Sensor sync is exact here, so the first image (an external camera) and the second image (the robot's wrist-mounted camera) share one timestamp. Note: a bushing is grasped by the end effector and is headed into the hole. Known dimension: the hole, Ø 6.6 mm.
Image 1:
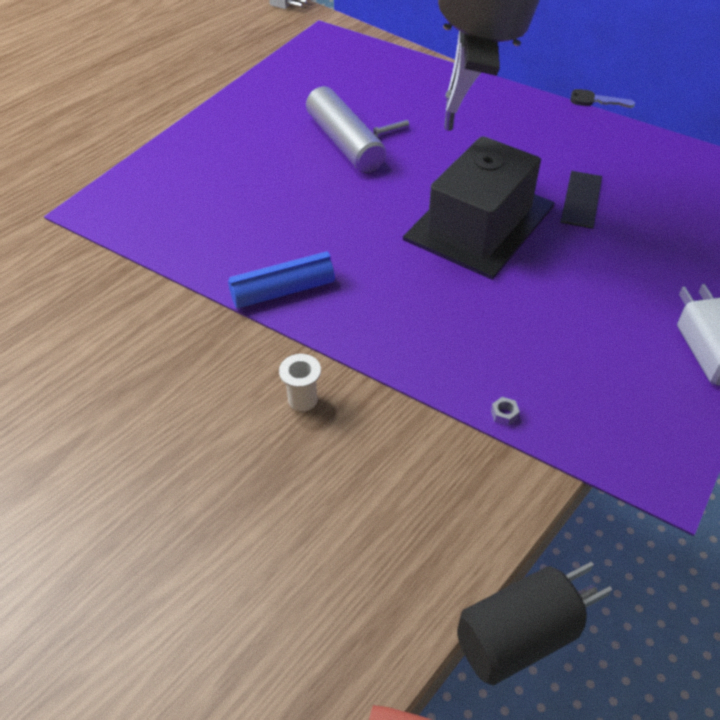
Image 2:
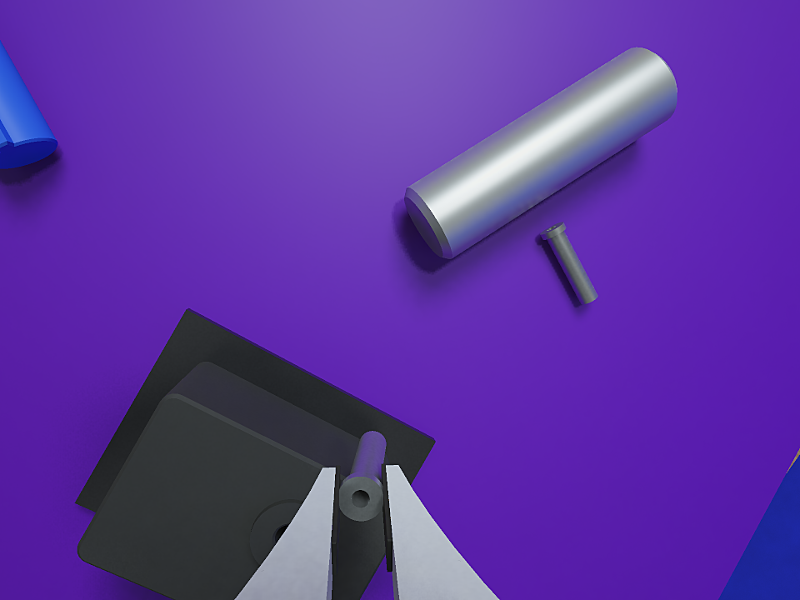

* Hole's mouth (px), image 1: [488, 159]
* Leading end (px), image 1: [449, 127]
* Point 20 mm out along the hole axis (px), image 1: [492, 132]
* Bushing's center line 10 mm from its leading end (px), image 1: [450, 115]
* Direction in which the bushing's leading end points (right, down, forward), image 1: [0.01, 0.51, 0.86]
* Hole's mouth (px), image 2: [288, 539]
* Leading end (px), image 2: [372, 444]
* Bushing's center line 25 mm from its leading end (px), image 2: [361, 492]
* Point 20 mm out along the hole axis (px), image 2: [283, 589]
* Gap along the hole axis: 9 mm
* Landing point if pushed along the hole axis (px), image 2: [368, 430]
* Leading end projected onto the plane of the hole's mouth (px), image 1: [447, 140]
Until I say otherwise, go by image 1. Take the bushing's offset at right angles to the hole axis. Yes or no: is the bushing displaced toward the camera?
No
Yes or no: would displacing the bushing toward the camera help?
Yes
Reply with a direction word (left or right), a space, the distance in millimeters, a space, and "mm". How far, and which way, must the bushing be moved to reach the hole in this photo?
right 28 mm
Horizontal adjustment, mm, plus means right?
28 mm
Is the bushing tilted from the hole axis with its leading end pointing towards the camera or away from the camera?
Away
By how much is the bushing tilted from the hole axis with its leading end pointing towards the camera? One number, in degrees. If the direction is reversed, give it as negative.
-10
